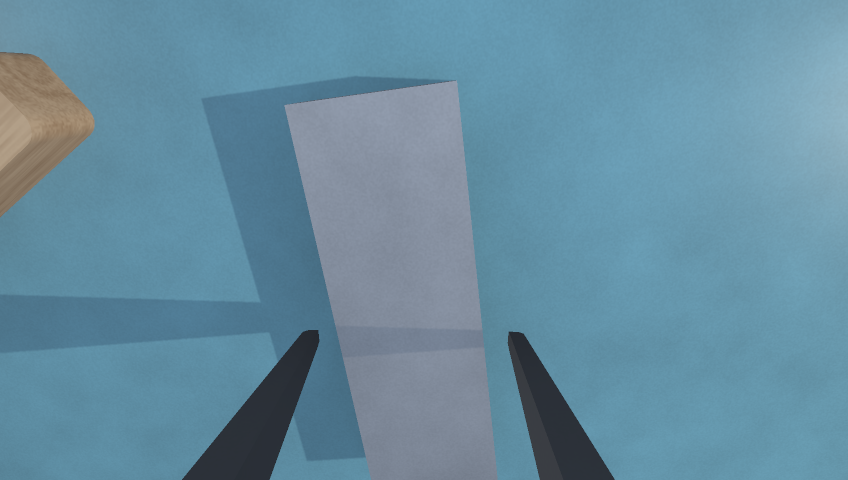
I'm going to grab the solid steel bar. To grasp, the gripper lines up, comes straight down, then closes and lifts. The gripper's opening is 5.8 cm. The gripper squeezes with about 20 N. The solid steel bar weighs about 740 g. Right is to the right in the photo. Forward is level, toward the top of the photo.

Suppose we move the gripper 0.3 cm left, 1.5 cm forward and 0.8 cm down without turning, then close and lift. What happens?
It's held firmly, and lifts cleanly.
